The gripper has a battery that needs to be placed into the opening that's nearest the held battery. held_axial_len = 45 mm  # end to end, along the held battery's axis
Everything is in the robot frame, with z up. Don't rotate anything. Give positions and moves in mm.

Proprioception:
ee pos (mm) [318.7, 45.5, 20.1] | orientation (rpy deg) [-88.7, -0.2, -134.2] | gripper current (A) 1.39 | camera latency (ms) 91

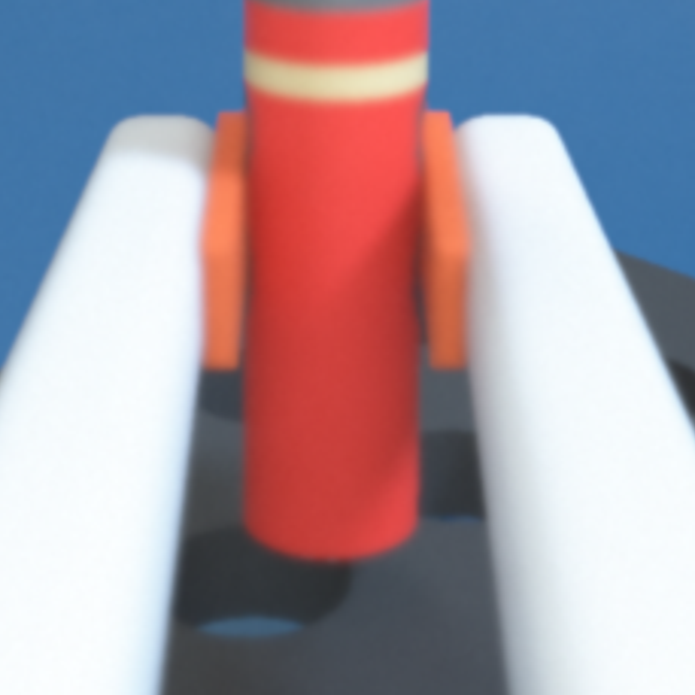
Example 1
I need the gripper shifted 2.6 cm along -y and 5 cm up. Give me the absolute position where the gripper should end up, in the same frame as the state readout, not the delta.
[318.7, 19.5, 70.1]

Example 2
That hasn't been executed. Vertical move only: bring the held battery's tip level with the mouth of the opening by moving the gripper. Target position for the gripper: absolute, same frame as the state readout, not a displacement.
[318.7, 45.5, 16.4]
